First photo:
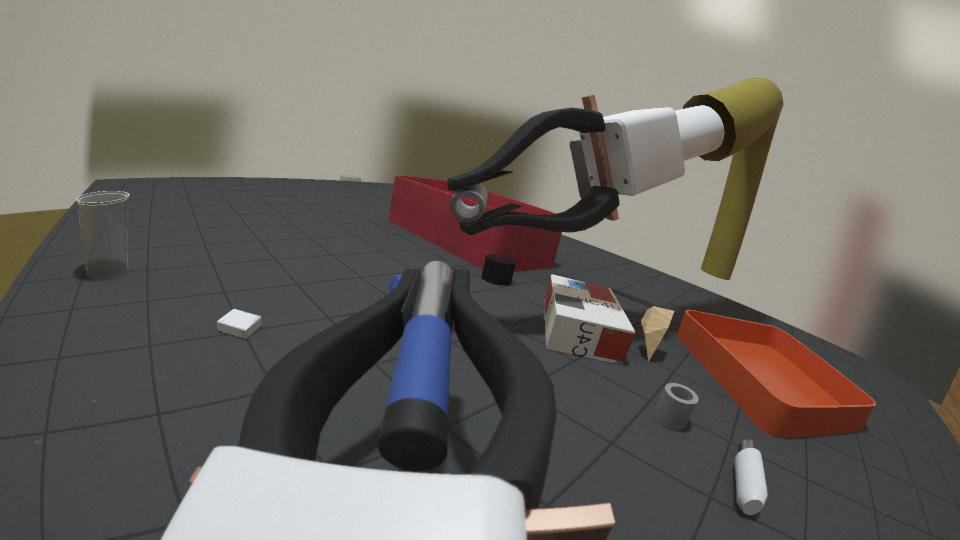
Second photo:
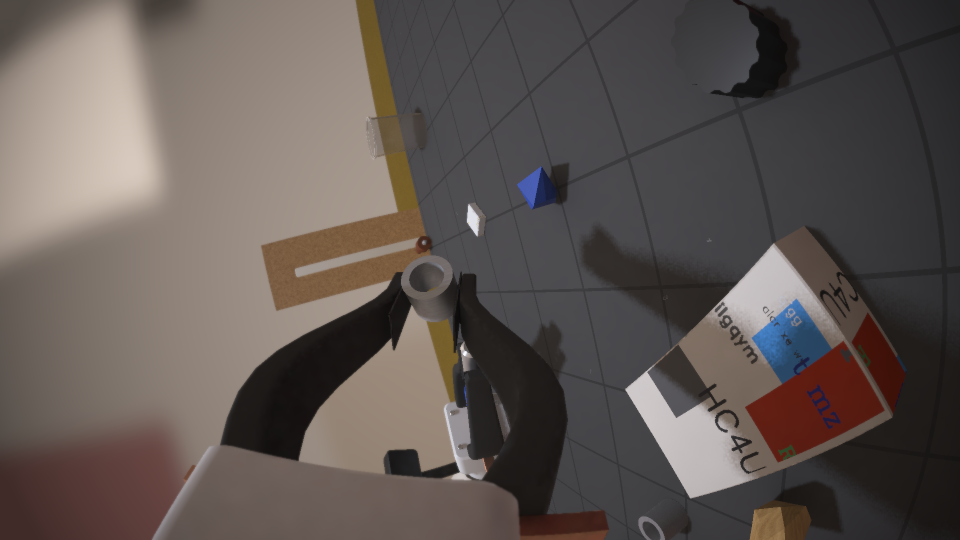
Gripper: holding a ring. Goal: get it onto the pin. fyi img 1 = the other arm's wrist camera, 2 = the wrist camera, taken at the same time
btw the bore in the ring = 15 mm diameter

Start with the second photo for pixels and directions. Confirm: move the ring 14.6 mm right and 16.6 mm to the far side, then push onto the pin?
Not yet. Tilt the ring's rear end 8 degrees right and 9 degrees to the far side, pivoting on its leading end. Then make that move, and guide it straight on.

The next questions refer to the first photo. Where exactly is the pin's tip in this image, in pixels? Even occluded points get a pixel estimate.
(437, 272)

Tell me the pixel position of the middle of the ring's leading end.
(467, 207)

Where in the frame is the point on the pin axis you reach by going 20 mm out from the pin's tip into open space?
(439, 257)

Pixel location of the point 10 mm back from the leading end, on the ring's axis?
(469, 201)

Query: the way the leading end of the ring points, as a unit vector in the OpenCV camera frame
[-0.09, 0.53, -0.85]

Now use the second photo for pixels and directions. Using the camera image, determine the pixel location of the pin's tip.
(472, 346)

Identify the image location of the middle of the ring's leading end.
(437, 300)

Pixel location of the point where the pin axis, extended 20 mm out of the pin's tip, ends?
(470, 326)

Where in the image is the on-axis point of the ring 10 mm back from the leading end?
(431, 288)

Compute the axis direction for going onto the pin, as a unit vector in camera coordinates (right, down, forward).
[0.02, 0.72, 0.69]

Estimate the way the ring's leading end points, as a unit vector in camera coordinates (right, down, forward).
[0.13, 0.59, 0.80]

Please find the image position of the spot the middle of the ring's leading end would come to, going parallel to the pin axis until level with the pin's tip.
(450, 372)

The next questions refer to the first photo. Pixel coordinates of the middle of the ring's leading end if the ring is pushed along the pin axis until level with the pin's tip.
(467, 241)
